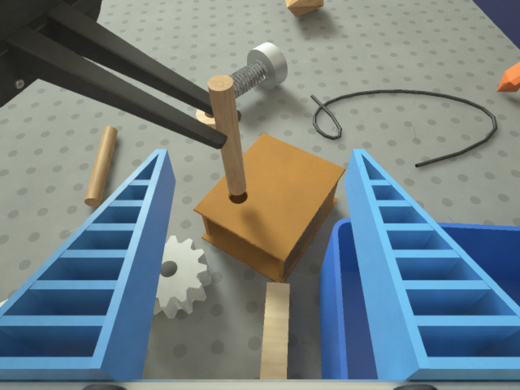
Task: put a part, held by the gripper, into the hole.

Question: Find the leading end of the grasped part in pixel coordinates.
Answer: (237, 187)
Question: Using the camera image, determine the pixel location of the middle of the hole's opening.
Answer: (238, 196)
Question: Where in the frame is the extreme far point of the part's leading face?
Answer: (236, 180)
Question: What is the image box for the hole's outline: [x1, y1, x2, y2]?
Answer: [229, 188, 247, 203]
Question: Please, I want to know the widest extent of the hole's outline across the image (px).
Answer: 18
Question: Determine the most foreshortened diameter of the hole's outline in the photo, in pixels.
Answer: 15
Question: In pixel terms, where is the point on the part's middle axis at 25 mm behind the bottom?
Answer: (232, 160)
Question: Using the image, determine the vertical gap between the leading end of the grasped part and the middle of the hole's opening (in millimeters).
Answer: 10
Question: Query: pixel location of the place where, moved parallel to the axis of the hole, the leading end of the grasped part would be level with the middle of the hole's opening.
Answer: (238, 197)
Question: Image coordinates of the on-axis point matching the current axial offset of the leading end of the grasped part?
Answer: (237, 186)
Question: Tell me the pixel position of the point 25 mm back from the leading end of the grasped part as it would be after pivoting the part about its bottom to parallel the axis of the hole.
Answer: (233, 158)
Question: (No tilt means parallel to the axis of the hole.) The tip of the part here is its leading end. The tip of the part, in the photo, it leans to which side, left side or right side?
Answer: right
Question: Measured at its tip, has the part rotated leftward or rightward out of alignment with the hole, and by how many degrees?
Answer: Rightward, 1.6°
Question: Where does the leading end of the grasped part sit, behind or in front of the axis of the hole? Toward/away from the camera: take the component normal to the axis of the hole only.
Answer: in front
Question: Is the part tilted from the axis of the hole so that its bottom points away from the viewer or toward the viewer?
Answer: away
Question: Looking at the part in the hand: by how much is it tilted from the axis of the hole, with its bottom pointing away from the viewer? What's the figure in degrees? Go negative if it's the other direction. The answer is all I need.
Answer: 1.6
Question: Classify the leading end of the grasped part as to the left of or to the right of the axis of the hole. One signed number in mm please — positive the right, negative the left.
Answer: 0
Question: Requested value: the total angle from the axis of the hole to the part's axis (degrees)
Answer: 2.2
